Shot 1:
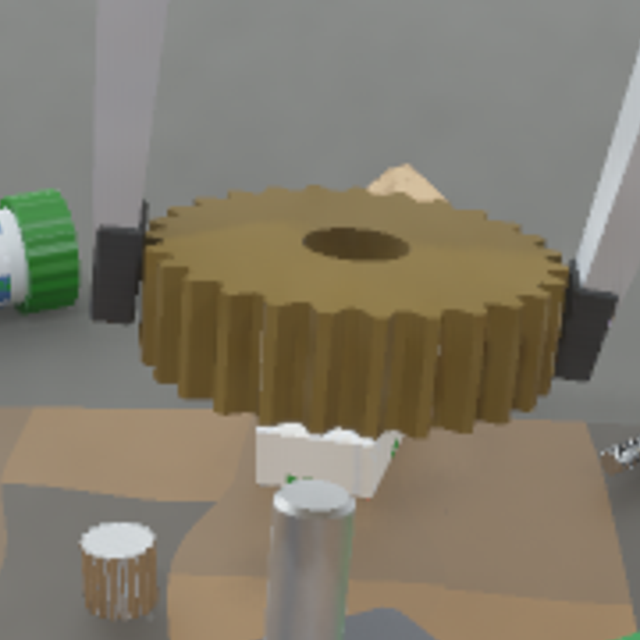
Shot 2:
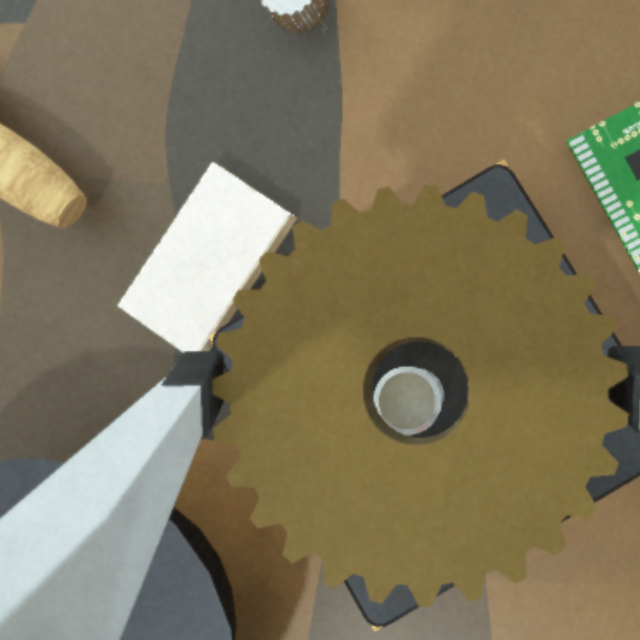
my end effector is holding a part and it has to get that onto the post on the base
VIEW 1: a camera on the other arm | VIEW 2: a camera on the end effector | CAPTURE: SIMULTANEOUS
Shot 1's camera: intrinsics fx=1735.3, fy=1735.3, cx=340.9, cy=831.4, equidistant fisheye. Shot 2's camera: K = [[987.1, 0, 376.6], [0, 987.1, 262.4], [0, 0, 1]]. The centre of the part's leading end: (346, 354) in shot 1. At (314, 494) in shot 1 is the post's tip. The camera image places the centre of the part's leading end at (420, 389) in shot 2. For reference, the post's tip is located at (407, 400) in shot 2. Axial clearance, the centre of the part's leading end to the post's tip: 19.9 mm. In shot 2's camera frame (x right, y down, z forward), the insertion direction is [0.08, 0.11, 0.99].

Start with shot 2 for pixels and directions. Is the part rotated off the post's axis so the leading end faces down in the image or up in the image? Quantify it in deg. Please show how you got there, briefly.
Leading end at (420, 389)
10 mm back along its center line: (417, 390)
If it were straight, that would be at (417, 390)
The difference has a component of 0.0 px down in the image
At about 7.39 px/mm, that's 0.0 / 7.39 = 0.0 mm
Its rear end leans asin(0.0 / 10) = 0° that way
Answer: 0 deg
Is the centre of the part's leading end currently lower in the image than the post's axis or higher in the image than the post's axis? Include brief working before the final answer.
Leading end at (420, 389), post at (407, 400)
Gap along the axis ≈ 19.9 mm
Pushed straight on, it lands at (424, 387)
Its miss has a component of 13.3 px up in the image
Scale that way ≈ 6.06 px/mm
Offset = 13.3 / 6.06 = 2.2 mm
Answer: Higher
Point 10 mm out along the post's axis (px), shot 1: (320, 428)
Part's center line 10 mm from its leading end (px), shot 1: (352, 284)
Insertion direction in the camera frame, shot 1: [-0.08, 0.80, 0.60]
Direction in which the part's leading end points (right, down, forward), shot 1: [-0.08, 0.80, 0.60]
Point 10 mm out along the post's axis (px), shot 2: (404, 402)
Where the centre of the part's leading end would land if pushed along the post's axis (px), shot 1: (335, 488)
